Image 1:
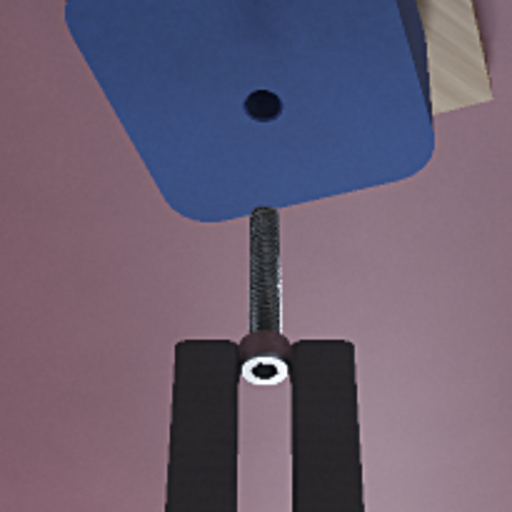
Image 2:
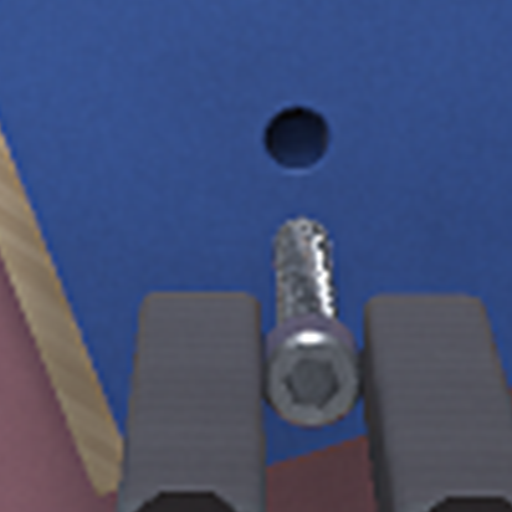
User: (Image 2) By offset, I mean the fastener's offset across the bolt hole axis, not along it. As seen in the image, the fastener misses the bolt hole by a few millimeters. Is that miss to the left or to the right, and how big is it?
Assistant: To the left, 1 mm
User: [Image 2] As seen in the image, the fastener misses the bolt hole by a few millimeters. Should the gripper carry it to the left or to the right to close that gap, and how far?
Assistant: To the right, 1 mm
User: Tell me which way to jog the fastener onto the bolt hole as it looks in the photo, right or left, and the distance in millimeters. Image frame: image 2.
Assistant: Right, 1 millimeter
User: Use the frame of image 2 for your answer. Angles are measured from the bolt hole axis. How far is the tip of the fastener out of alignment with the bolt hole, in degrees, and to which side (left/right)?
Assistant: 2 degrees, right
